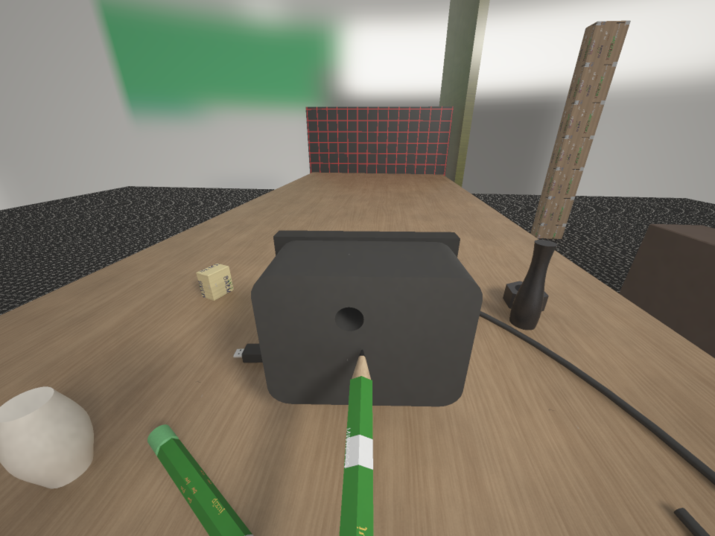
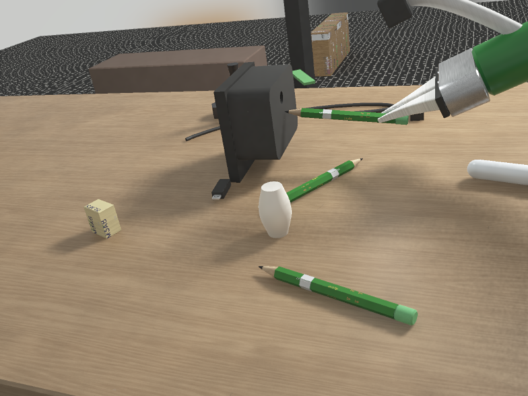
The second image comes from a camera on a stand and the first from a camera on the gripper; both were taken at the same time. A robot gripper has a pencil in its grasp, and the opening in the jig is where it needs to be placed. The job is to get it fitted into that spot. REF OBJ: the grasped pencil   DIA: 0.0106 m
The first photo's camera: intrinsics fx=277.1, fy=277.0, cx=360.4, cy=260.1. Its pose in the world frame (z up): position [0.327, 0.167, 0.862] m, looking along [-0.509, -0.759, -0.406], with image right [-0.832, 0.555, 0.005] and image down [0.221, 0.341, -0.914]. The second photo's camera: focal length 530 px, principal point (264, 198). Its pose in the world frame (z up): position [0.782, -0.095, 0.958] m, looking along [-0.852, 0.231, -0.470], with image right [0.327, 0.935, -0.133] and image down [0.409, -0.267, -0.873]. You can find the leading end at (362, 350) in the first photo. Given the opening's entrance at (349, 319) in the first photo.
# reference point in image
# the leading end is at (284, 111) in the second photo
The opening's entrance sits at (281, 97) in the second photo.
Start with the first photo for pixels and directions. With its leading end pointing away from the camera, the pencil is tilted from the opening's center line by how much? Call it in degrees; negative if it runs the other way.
-6
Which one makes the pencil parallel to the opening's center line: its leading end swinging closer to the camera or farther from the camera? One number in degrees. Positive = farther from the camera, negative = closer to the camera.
6
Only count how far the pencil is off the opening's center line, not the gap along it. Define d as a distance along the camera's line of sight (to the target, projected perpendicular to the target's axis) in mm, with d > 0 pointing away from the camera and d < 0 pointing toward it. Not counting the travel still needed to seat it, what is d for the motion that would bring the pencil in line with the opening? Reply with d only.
-17.3
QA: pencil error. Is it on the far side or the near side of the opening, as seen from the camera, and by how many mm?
Far side, 17.3 mm
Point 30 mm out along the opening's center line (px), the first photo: (344, 370)
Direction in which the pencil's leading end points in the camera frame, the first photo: [0.03, -0.50, 0.87]
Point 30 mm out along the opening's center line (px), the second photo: (309, 96)
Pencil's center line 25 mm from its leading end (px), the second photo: (307, 113)
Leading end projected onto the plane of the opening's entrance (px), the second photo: (284, 111)
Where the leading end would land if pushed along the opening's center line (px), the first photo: (362, 350)
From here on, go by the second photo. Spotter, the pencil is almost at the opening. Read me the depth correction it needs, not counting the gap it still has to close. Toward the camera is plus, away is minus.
+11.3 mm
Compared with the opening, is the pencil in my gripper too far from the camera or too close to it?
It's too far from the camera.
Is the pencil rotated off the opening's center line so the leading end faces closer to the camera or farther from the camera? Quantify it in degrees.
1° closer
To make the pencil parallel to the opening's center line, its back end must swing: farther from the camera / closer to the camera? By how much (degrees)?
1° closer
